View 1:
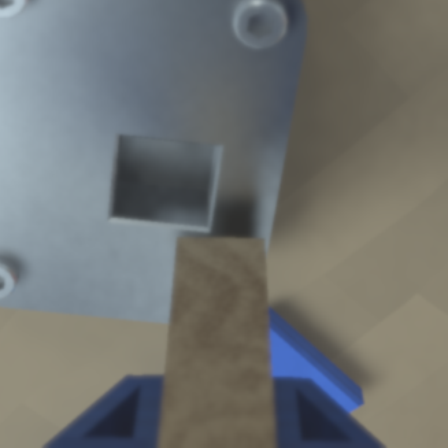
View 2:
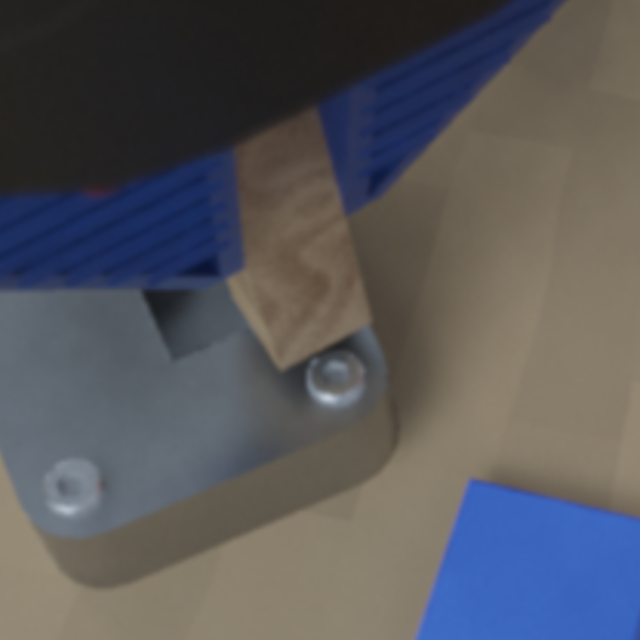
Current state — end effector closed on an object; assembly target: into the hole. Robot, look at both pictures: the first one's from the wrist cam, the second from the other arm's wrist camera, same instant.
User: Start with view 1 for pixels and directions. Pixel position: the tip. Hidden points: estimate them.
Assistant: (220, 273)

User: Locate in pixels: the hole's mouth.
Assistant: (164, 184)

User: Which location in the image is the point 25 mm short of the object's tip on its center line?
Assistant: (217, 435)

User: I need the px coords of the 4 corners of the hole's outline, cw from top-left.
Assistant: (118, 137), (219, 147), (207, 229), (111, 219)

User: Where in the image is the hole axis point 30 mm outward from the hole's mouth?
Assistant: (146, 369)

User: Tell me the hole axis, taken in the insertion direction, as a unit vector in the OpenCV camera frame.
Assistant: [0.00, -0.43, 0.90]

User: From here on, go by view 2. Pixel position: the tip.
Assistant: (302, 309)

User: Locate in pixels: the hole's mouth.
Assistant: (204, 291)

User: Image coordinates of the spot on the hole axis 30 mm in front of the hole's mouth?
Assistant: (147, 127)

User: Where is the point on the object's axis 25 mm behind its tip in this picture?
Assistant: (258, 167)

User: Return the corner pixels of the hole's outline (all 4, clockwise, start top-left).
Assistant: (131, 269), (237, 227), (279, 314), (171, 358)

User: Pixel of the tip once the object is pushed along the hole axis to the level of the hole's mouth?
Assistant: (307, 330)

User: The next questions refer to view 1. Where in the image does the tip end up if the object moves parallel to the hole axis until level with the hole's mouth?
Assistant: (220, 251)

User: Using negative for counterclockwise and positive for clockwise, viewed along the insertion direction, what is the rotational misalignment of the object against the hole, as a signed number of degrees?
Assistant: -6.5°

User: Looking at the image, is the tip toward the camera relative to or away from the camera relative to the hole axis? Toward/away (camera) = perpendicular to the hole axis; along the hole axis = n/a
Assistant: away

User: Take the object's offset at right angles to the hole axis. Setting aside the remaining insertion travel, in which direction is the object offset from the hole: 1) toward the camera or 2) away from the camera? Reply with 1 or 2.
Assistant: 2

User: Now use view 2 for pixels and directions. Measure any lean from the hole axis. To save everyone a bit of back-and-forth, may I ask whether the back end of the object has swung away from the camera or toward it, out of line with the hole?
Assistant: Away

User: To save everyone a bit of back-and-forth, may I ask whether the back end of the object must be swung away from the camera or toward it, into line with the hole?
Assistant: Toward
